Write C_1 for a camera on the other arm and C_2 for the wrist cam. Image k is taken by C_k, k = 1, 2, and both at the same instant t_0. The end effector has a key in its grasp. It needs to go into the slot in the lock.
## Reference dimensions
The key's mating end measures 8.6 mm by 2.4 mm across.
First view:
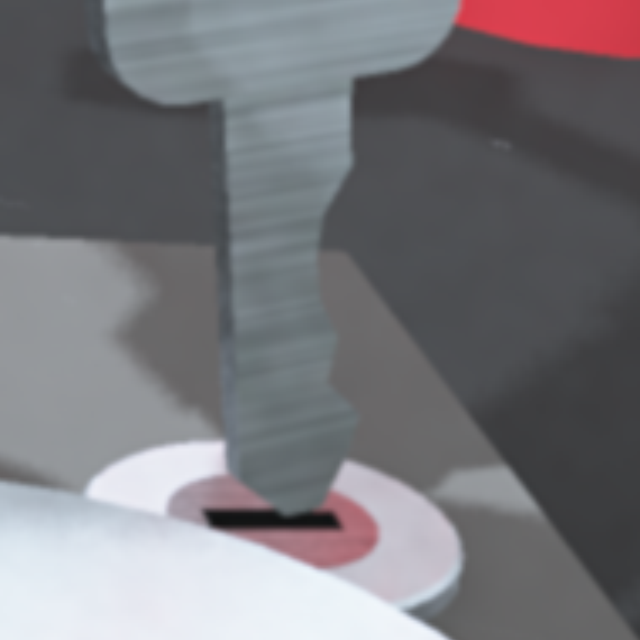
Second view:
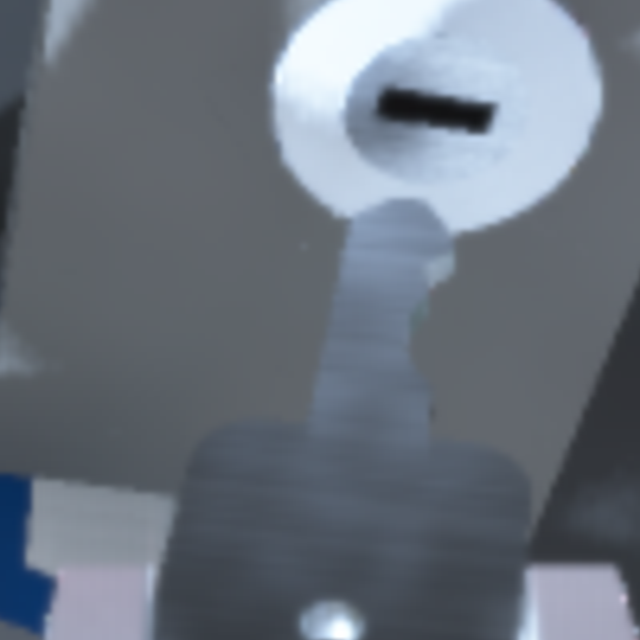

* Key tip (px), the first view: (295, 504)
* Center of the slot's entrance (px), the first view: (272, 520)
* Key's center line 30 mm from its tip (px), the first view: (280, 53)
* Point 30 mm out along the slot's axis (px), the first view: (334, 94)
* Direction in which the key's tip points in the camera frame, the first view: [0.03, 0.95, 0.30]
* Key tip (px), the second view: (409, 211)
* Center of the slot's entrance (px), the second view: (435, 110)
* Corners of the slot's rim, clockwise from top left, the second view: (382, 85), (498, 103), (487, 135), (373, 117)
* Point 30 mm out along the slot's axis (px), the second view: (462, 370)
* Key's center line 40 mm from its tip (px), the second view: (345, 566)
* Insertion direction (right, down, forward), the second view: [0.00, -0.68, 0.73]
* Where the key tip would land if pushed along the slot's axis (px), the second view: (406, 176)
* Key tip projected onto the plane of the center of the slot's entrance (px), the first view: (286, 567)
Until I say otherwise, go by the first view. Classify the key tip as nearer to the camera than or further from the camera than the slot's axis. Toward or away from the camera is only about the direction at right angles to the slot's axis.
Nearer
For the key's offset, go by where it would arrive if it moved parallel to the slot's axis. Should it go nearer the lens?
No
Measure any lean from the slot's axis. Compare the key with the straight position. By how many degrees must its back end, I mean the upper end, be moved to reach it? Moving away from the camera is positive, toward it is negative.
+2°
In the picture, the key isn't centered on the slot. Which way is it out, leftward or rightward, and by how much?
Rightward, 1 mm
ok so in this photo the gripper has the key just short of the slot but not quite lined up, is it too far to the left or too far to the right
too far to the right
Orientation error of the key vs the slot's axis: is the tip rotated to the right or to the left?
Right
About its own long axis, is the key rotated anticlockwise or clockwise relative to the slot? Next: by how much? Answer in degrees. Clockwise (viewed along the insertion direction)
Anticlockwise, 11°
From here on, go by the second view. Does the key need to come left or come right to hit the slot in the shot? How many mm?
Right, 3 mm
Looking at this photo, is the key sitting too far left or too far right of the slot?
It's sitting too far left.
